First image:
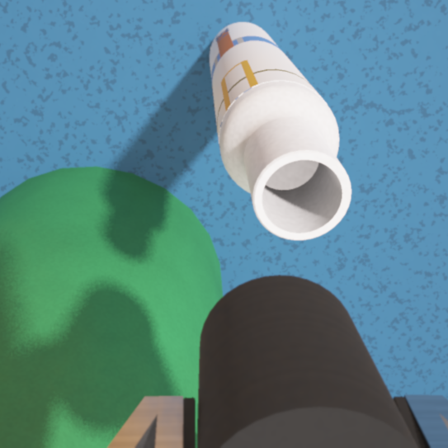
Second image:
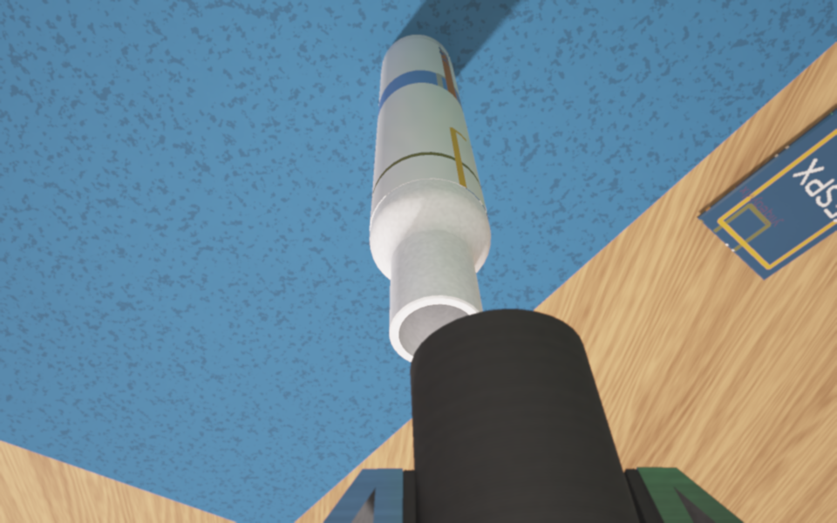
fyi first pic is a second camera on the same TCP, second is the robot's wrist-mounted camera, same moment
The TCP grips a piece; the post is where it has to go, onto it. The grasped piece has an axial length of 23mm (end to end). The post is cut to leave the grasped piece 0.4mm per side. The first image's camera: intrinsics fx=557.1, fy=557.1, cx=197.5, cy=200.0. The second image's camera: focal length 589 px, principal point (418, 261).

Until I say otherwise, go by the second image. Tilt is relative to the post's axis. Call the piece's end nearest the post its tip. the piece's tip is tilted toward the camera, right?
yes
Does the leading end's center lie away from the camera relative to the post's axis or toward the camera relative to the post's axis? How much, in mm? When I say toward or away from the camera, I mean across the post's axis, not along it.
toward, 10.4 mm
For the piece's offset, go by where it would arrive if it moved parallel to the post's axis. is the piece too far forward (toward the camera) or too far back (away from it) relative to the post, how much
too far forward, 10.4 mm
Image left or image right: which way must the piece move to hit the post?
Image left
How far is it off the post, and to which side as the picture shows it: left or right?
6.4 mm to the right
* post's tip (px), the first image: (302, 197)
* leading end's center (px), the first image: (277, 345)
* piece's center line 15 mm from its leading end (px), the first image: (297, 434)
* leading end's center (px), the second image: (496, 364)
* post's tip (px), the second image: (437, 334)
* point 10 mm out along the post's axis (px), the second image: (442, 389)
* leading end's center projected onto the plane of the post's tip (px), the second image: (478, 267)
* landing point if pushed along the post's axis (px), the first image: (261, 269)
